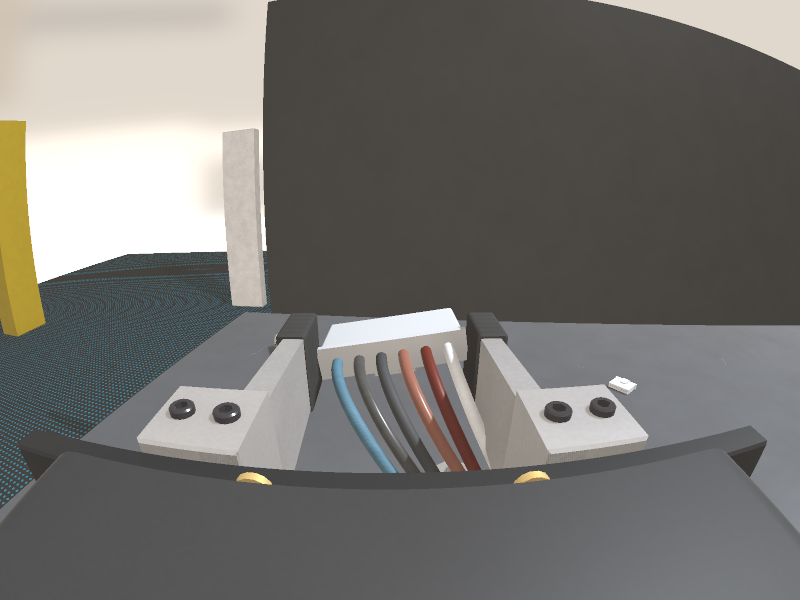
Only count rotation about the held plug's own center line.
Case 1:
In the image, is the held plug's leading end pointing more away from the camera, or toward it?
away

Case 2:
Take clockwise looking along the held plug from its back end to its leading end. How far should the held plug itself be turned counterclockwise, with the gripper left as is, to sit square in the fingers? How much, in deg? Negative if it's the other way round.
-8.5
